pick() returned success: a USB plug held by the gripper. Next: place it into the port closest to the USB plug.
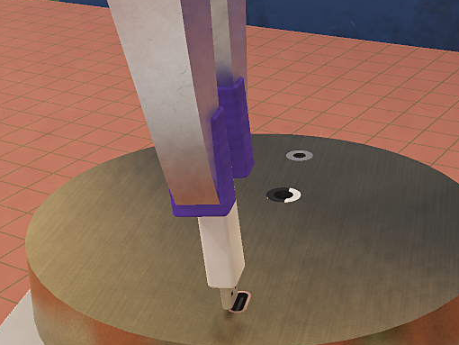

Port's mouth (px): (239, 301)
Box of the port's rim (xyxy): [230, 292, 248, 311]
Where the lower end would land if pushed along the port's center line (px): (230, 305)
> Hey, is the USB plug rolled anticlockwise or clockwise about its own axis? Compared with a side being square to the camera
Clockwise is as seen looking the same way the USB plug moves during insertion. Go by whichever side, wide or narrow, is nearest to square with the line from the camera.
Clockwise
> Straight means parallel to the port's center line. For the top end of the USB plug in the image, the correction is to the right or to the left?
right
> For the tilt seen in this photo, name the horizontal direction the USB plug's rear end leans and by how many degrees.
Left, 5°
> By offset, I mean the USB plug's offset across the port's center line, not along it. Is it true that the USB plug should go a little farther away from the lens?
Yes
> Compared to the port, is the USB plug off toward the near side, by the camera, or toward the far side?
Toward the near side, 1.7 mm.
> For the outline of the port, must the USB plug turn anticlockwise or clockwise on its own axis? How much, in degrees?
0°
